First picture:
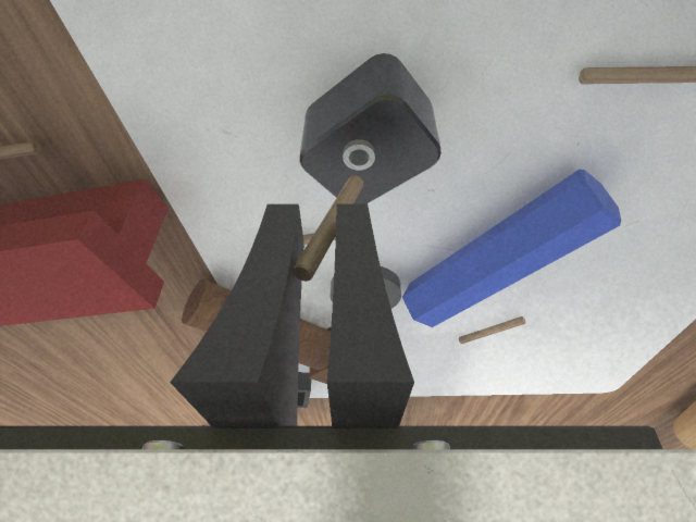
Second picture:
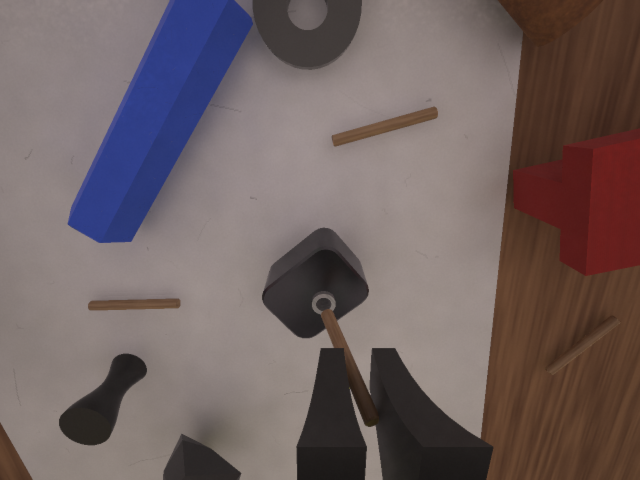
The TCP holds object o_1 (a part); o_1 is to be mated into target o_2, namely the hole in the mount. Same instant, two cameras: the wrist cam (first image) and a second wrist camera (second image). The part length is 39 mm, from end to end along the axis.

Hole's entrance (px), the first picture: [358, 157]
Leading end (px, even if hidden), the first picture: [356, 182]
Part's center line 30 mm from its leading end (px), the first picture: [317, 247]
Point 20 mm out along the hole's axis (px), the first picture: [359, 209]
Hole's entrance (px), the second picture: [323, 304]
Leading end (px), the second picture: [326, 312]
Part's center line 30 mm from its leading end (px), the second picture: [359, 390]
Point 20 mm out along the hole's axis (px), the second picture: [325, 338]
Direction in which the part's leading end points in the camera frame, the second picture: [-0.28, -0.53, 0.80]
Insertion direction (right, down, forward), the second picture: [-0.01, -0.35, 0.94]
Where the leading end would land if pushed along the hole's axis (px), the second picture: [325, 300]
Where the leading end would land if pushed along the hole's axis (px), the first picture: [356, 162]
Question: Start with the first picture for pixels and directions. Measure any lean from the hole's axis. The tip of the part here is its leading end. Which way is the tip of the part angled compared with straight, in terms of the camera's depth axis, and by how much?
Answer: Away from the camera, 14°
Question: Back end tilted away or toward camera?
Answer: toward
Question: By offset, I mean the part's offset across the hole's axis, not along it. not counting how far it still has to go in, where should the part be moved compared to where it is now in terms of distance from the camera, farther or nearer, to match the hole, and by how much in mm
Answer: nearer, 1.6 mm
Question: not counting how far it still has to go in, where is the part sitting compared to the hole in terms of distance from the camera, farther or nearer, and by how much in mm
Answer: farther, 1.6 mm
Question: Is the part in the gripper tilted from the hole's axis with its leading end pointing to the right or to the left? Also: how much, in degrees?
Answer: Right, 15°
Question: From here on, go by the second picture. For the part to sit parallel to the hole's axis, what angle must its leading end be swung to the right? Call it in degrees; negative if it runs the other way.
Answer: 15
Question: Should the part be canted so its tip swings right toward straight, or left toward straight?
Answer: Right
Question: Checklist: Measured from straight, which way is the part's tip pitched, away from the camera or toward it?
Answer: The tip is pitched 14° toward the camera.
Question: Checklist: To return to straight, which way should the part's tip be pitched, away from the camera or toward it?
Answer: The tip should be pitched 14° away from the camera.
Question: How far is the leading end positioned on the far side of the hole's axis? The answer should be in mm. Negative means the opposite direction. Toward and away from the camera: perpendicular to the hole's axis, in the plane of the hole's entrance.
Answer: -1.6
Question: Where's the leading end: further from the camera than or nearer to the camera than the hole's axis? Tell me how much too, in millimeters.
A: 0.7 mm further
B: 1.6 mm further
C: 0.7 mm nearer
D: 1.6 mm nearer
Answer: D
